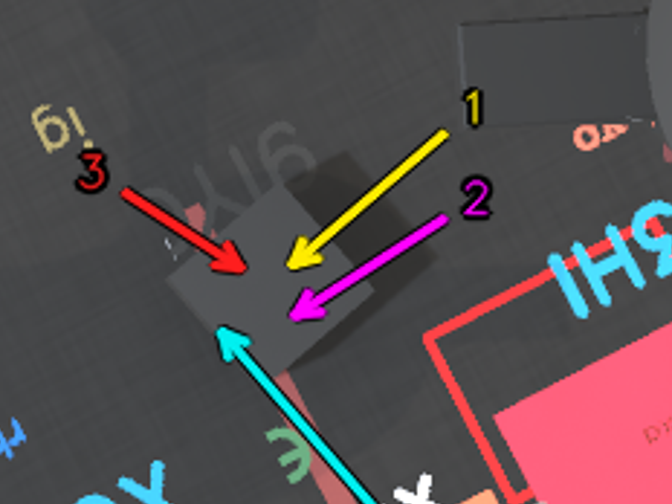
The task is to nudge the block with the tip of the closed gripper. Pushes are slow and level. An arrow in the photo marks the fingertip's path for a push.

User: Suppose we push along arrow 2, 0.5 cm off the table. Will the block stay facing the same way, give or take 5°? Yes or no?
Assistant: No
